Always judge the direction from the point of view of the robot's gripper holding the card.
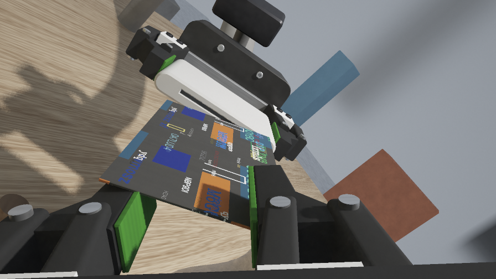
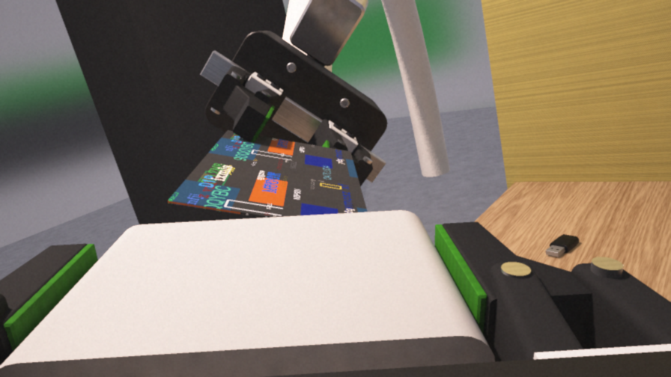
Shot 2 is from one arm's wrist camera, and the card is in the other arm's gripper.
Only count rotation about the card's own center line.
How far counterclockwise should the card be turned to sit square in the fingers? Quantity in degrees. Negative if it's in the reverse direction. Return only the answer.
23
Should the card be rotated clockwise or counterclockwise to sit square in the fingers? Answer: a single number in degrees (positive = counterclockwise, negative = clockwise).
23
